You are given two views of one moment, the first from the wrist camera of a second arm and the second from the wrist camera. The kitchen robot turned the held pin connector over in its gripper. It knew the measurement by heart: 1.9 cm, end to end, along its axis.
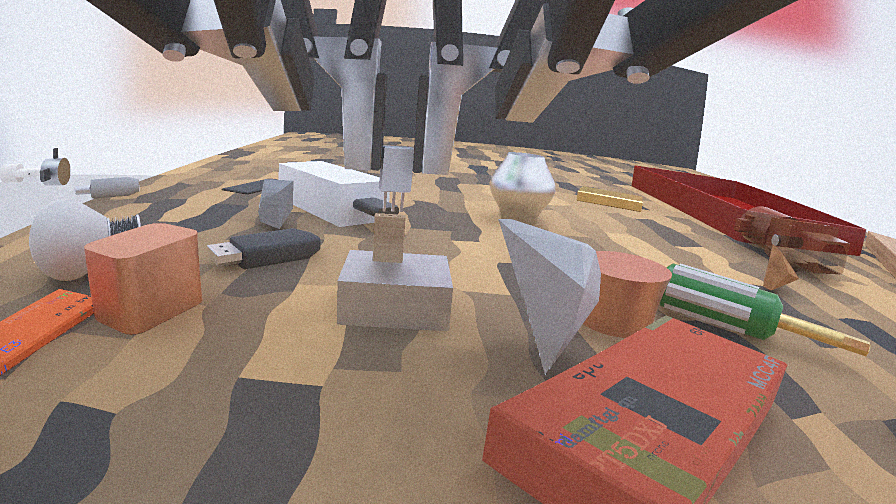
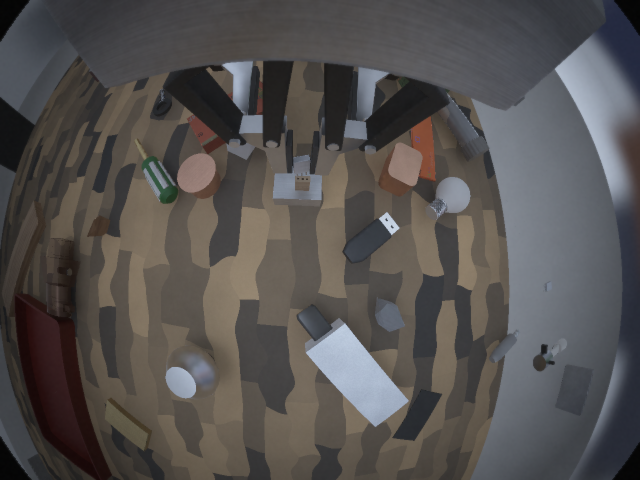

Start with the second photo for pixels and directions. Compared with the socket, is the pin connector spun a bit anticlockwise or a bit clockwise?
anticlockwise

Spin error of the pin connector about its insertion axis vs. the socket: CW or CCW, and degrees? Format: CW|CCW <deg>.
CCW 15

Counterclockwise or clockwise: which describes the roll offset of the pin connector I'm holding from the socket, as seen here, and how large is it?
Counterclockwise, 15°.

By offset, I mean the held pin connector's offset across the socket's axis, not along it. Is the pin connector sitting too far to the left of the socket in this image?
Yes

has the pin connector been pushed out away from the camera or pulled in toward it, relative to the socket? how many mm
pushed out away from the camera, 1.5 mm

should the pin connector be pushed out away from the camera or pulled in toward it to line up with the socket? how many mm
pulled in toward the camera, 1.5 mm

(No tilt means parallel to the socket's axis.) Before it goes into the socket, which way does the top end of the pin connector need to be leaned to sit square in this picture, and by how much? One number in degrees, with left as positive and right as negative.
-2°

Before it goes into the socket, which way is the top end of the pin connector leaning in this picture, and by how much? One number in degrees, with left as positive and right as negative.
2°

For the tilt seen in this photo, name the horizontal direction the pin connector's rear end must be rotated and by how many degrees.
Right, 2°

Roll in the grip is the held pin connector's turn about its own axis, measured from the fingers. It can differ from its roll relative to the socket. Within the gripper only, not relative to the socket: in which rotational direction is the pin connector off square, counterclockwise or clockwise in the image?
Counterclockwise

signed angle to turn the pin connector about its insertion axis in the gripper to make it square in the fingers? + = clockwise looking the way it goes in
+15°
